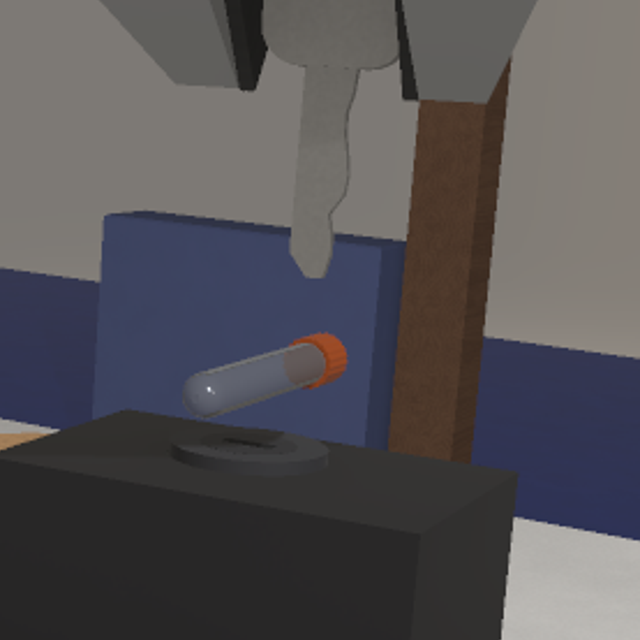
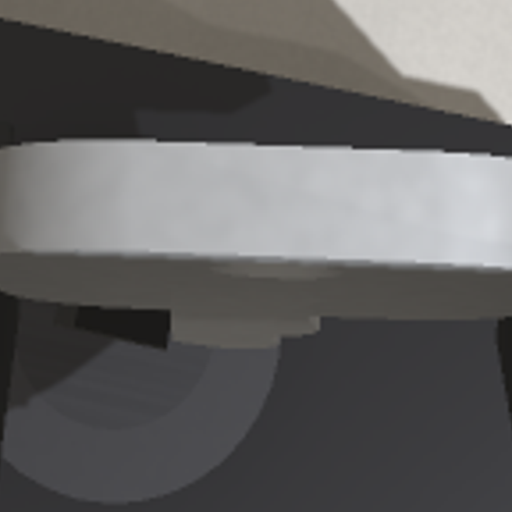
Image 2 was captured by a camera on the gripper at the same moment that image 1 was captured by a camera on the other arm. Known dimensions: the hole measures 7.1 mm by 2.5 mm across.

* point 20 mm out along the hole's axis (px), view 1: [260, 289]
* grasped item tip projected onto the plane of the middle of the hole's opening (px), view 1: [301, 450]
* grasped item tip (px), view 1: [315, 277]

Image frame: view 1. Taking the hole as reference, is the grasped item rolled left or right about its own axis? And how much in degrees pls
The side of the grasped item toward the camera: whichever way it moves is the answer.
right, 10°
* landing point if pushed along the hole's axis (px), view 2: [227, 328]
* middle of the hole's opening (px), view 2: [113, 317]

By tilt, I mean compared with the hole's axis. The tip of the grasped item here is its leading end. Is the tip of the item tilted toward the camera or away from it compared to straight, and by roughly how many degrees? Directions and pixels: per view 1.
Toward the camera, 4°

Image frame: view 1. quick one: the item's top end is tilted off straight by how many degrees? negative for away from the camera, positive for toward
-4°
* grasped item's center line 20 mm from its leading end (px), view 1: [329, 115]
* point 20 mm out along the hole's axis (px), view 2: [101, 313]
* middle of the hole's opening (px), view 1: [248, 443]

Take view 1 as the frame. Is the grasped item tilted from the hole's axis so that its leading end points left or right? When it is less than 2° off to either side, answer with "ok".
ok
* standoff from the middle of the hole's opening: 22.3 mm

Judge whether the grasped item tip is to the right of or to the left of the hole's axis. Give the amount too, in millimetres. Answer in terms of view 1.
right, 6.8 mm

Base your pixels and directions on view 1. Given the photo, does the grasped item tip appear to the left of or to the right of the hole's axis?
right
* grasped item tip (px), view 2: [239, 326]
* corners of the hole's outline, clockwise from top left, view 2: [61, 283], [174, 309], [166, 351], [52, 325]
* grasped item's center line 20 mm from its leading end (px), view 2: [253, 286]

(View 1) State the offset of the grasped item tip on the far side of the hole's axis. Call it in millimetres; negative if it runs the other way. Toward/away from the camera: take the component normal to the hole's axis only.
-1.9

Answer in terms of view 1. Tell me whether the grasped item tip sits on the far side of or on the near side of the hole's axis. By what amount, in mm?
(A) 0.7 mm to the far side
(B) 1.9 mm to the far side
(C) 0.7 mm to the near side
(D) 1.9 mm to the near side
D
